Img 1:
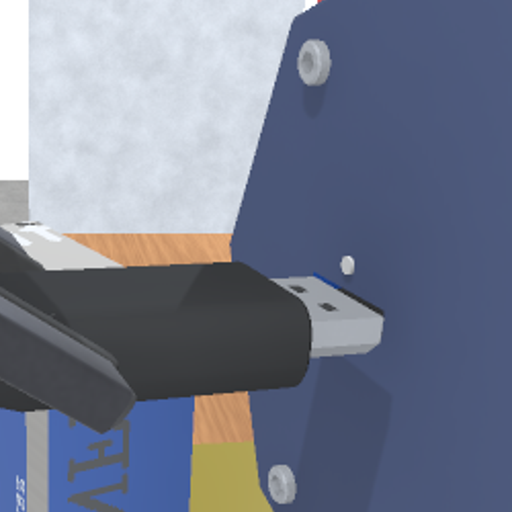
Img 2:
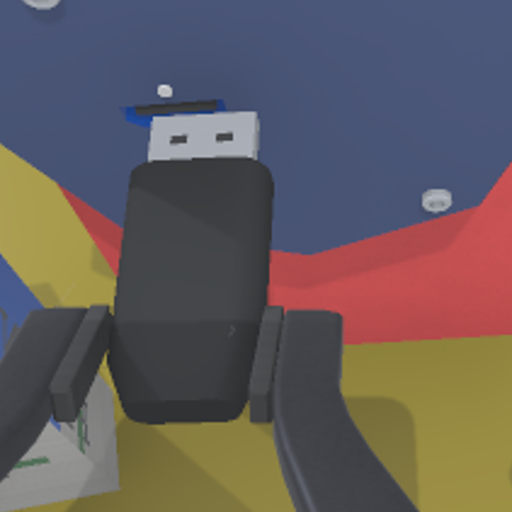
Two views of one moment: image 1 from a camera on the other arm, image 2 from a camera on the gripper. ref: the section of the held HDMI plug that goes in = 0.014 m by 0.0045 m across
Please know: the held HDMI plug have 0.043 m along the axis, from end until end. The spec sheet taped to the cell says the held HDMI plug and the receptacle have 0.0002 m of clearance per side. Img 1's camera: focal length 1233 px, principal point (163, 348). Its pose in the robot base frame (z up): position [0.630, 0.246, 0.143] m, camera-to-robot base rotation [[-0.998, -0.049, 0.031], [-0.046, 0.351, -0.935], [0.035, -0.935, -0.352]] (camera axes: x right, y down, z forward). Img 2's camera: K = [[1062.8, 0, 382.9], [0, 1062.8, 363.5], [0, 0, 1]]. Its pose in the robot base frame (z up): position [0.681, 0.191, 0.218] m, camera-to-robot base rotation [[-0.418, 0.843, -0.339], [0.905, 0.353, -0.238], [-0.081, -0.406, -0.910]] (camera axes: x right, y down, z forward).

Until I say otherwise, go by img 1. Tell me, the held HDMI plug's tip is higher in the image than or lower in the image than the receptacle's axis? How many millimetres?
0.5 mm lower
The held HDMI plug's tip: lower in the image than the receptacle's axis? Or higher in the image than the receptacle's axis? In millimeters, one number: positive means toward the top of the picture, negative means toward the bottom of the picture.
-0.5
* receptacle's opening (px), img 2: (175, 114)
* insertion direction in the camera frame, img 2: [-0.03, -0.91, 0.41]
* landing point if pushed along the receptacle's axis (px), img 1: (371, 313)
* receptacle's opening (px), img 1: (345, 311)
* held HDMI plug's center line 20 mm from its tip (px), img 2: (196, 248)
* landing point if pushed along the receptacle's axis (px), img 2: (208, 105)
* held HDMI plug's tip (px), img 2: (208, 123)
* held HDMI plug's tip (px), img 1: (346, 316)
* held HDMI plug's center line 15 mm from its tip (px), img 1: (215, 325)
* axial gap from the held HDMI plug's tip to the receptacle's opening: 3.1 mm
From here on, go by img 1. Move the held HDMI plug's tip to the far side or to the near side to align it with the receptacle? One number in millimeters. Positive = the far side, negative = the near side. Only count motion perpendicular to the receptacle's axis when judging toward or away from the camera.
5.2
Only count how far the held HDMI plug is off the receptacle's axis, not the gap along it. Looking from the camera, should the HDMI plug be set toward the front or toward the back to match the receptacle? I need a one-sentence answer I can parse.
It should be set toward the back.
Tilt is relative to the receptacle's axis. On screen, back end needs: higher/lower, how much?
Lower, 3°
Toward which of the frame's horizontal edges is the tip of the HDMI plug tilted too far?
Toward the bottom edge
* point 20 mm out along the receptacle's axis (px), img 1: (177, 331)
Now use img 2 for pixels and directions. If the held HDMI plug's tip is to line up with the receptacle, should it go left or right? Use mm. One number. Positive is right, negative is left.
-4.5
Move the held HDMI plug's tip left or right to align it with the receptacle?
left
